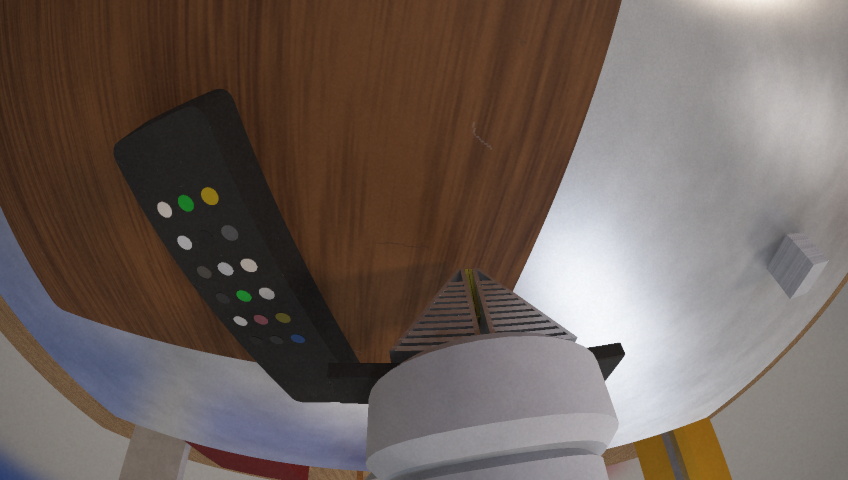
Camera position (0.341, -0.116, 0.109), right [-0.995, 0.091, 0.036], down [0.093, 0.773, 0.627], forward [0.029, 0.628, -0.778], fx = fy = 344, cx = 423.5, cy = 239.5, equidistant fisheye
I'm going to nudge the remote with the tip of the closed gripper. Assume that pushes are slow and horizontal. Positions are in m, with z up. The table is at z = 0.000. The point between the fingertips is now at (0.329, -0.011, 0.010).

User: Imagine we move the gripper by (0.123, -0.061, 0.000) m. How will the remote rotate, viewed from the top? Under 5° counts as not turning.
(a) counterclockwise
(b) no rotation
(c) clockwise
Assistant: a

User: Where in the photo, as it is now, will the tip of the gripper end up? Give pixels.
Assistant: (152, 194)

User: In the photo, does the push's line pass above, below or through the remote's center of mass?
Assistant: Above it

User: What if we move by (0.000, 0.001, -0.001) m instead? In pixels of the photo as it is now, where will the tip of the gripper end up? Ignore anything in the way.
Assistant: (466, 280)

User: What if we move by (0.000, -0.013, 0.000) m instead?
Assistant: (466, 259)

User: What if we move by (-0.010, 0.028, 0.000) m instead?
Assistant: (487, 319)

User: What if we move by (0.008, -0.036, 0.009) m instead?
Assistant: (444, 227)

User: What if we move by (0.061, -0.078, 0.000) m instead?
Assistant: (265, 120)

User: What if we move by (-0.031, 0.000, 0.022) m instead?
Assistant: (552, 313)
